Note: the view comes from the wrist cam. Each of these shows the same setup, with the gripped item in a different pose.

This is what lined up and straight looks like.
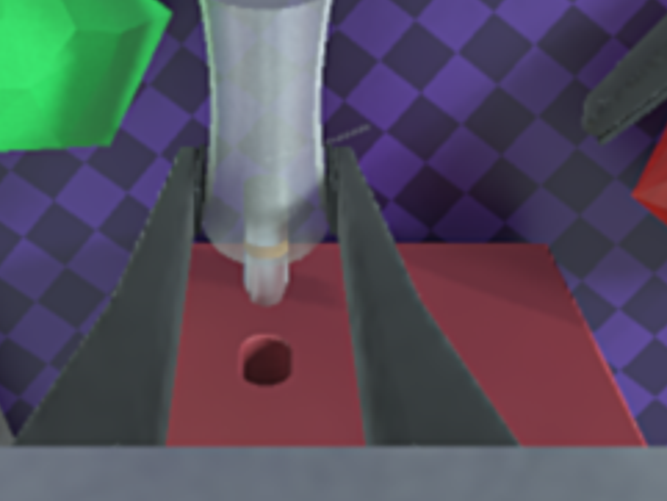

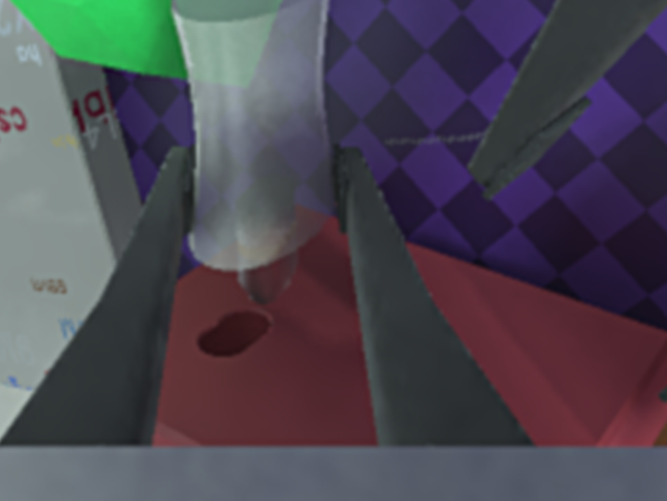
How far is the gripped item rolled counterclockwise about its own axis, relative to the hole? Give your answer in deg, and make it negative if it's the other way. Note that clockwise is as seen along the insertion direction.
11

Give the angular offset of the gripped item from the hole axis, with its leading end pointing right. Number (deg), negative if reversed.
1
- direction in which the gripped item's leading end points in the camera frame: [0.04, 0.94, 0.34]

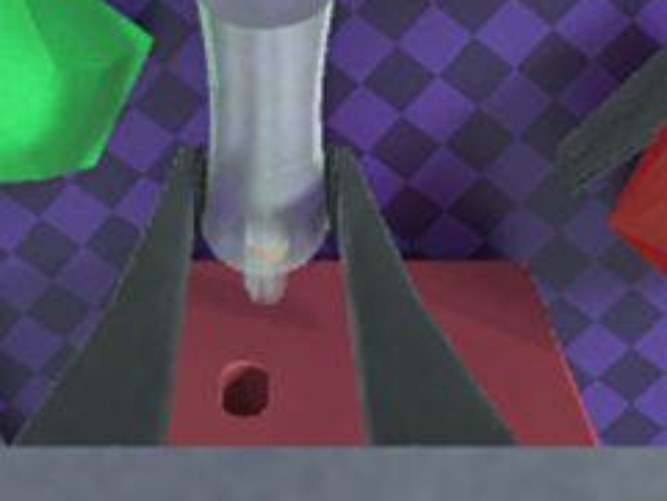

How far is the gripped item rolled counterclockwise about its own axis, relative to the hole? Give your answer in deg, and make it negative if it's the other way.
-1

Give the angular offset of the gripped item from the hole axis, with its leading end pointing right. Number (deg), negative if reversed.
0
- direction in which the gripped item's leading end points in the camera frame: [0.00, 0.93, 0.36]
